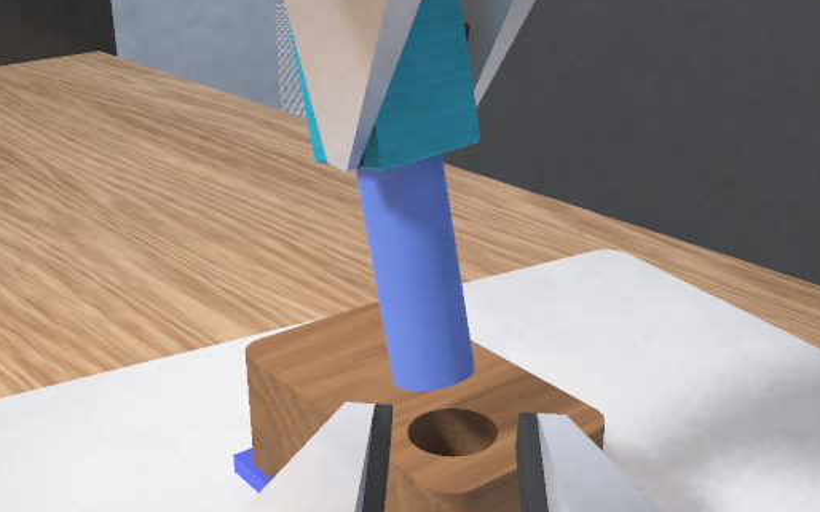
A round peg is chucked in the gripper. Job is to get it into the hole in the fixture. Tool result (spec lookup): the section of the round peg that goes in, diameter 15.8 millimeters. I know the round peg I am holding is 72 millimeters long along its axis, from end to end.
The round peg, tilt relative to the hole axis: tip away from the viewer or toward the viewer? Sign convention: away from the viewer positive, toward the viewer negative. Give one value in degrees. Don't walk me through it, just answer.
-6
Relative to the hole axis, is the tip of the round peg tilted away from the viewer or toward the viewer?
toward
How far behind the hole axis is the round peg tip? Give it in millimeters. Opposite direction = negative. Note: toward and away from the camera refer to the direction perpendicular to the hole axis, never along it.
0.5
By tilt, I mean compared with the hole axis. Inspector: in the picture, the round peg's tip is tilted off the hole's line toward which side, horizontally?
Right
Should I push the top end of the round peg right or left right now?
Right
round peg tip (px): (434, 373)
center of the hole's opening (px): (452, 431)
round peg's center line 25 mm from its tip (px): (413, 249)
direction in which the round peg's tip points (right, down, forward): [0.15, 0.94, 0.30]
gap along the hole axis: 12.6 mm
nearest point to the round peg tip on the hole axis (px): (453, 374)
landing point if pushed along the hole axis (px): (434, 430)
